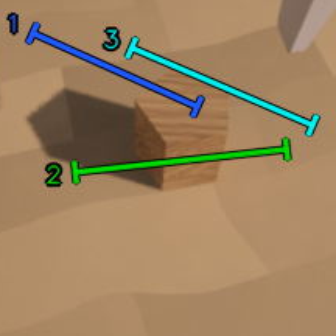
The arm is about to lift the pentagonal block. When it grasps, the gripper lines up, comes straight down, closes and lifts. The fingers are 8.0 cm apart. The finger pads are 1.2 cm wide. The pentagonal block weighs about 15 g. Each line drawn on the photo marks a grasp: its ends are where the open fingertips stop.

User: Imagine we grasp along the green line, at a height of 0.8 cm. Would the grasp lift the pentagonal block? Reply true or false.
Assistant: true
